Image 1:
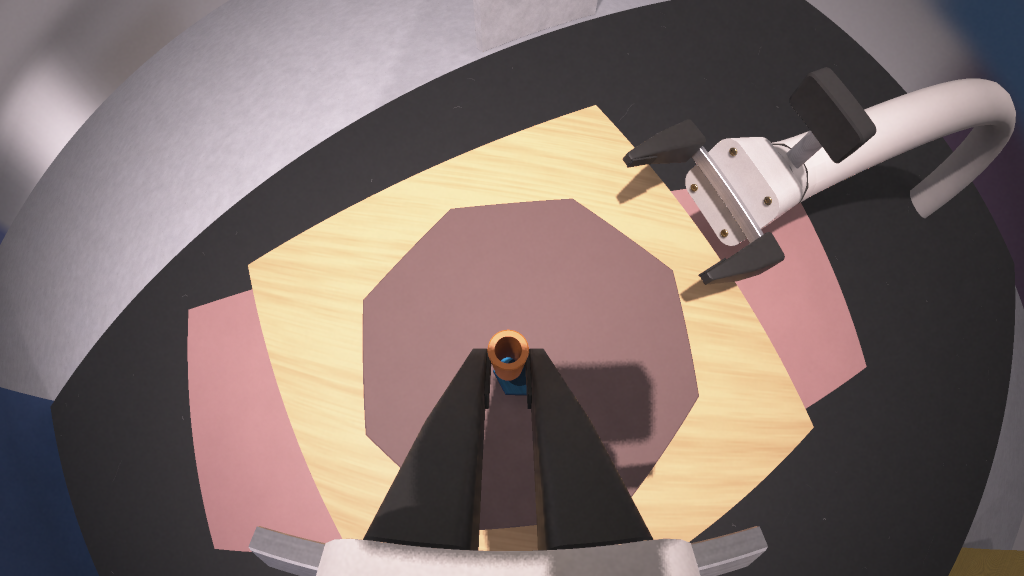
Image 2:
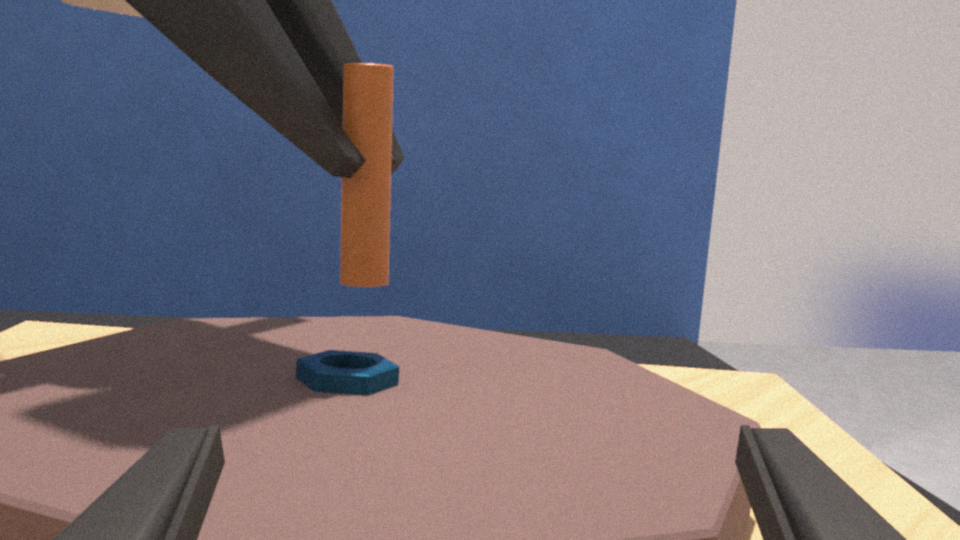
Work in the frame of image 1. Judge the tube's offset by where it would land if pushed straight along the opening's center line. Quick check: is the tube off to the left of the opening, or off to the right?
It's off to the left.

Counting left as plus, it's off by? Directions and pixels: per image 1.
4.6 mm

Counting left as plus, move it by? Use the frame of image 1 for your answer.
-4.6 mm

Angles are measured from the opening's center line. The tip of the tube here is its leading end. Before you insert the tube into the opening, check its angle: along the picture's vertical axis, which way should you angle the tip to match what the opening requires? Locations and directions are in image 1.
Down

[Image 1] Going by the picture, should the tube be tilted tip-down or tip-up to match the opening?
tip-down

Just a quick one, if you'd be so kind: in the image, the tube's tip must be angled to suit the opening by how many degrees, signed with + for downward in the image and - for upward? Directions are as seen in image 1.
+3°
